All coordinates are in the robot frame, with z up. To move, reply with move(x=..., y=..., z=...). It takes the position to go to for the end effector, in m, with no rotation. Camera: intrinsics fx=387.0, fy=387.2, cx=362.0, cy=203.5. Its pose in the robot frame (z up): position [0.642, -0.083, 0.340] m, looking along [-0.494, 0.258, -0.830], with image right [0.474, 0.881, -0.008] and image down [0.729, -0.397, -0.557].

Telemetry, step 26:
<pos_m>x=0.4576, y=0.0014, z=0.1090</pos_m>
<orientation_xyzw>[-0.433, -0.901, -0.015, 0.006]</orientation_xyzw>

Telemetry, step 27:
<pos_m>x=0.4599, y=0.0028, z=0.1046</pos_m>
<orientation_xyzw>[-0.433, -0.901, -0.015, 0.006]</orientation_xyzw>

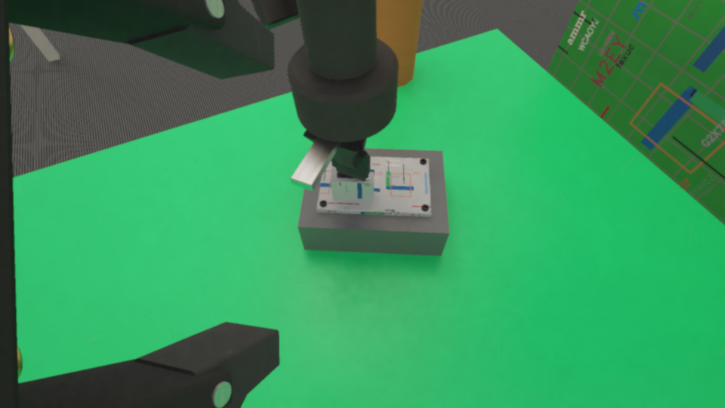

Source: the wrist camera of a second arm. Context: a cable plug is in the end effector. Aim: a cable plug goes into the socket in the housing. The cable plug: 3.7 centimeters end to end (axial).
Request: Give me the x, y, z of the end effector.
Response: x=0.4599, y=0.0028, z=0.1046
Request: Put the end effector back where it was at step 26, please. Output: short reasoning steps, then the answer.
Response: Now at x=0.4599, y=0.0028, z=0.1046
Move by x=-0.0023, y=-0.0014, z=0.0044
x: 0.4599 - 0.0023 = 0.4576
y: 0.0028 - 0.0014 = 0.0014
z: 0.1046 + 0.0044 = 0.1090
So: move(x=0.4576, y=0.0014, z=0.1090)
